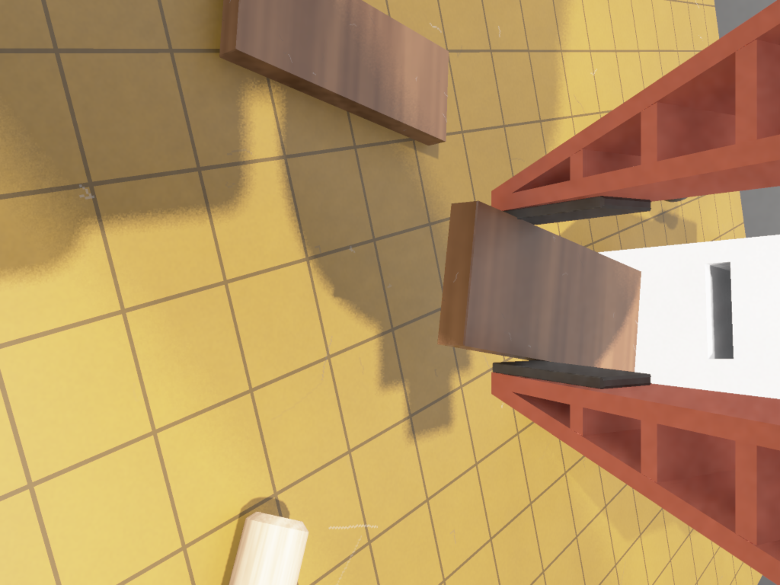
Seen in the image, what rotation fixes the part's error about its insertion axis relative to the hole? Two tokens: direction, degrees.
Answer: anticlockwise 3
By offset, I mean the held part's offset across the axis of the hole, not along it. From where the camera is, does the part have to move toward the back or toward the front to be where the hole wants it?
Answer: front
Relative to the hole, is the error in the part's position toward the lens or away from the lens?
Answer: Away from the lens
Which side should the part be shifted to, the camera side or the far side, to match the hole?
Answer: The camera side, 7.7 mm.
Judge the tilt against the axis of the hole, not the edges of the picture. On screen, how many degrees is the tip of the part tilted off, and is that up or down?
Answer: 5°, down
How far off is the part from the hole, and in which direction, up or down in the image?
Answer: 5.4 mm down
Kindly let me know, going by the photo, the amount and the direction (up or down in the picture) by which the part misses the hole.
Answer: Down, 5.4 mm
